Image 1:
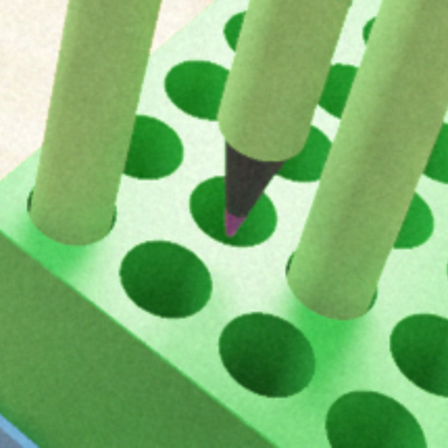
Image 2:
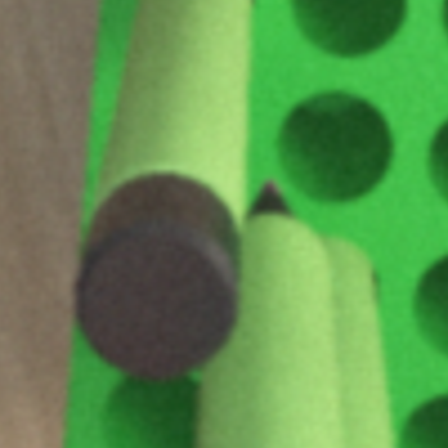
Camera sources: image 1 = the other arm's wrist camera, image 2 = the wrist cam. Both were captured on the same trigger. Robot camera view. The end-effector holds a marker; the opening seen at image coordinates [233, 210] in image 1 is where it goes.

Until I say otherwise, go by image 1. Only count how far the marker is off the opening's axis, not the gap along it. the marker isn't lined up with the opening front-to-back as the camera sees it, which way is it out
forward, toward the camera
